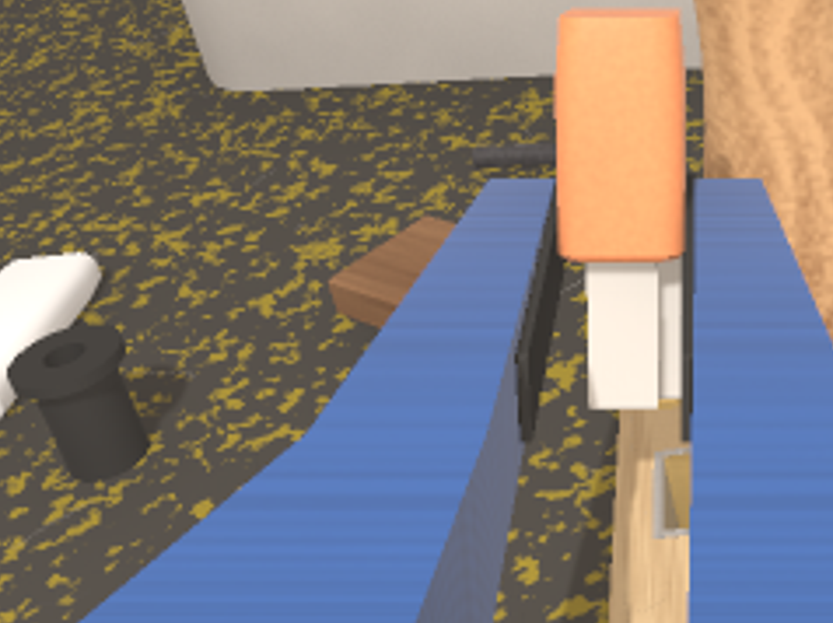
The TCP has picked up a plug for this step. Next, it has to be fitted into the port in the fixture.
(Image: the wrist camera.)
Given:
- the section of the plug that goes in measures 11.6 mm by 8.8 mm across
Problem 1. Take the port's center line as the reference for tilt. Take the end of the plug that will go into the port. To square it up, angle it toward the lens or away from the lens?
Away from the lens
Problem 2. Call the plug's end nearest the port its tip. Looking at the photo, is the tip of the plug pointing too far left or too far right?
It's pointing too far left.
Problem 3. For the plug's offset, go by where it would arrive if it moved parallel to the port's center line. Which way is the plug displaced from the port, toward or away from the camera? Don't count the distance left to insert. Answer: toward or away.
toward
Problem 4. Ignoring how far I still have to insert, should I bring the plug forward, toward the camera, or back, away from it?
I should bring it back.
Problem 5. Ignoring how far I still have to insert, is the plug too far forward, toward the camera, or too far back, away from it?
It's too far forward.
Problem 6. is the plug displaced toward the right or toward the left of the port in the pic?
toward the left
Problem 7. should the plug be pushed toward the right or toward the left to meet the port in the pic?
toward the right
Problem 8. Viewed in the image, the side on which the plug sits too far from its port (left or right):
Left
